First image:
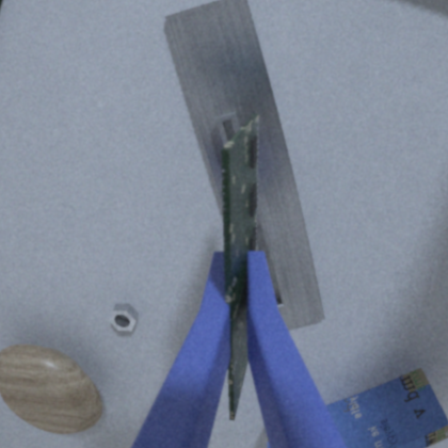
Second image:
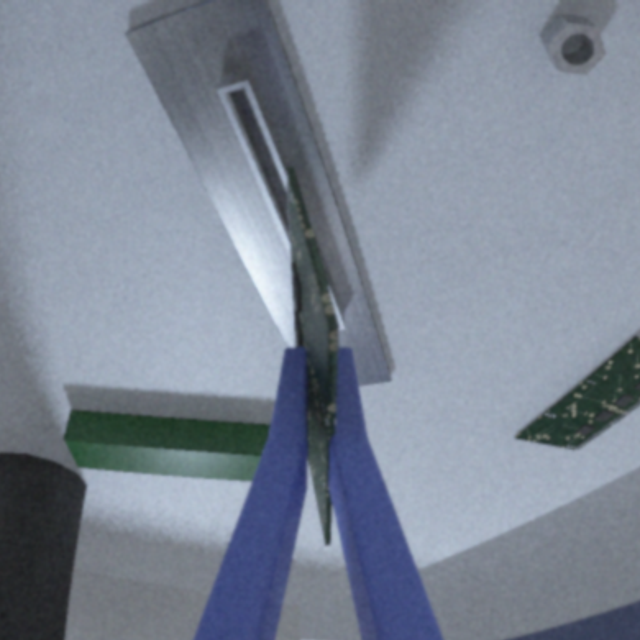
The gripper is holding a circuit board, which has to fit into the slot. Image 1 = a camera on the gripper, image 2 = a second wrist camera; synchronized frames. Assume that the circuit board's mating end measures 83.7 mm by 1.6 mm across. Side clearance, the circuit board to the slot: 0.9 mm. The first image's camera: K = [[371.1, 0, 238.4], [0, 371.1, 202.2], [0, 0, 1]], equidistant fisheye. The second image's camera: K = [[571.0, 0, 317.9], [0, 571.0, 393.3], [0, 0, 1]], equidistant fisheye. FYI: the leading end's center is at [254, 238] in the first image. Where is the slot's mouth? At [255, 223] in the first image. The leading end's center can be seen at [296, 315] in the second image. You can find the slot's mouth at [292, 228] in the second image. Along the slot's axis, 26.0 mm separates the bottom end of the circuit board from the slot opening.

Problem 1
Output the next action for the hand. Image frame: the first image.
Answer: Swing the circuit board's back end 10° right, pivoting on its leading end. Twist it 16° counterclockwise, as seen from its back end. Shift the circuit board 0.0009 m right and 0.0055 m away from the camera. Then guide it straight in.
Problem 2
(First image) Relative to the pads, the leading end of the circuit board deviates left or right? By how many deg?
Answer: 10° right
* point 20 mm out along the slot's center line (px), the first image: [257, 245]
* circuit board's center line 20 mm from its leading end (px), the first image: [245, 271]
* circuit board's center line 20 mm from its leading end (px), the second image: [310, 379]
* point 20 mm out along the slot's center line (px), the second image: [290, 281]
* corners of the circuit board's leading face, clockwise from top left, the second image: [285, 175], [294, 174], [303, 408], [298, 408]
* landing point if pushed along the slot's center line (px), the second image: [298, 243]
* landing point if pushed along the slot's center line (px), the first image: [252, 210]
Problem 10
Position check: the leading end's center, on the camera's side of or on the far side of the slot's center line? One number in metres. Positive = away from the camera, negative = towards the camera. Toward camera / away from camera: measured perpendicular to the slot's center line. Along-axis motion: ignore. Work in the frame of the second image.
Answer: +0.0053
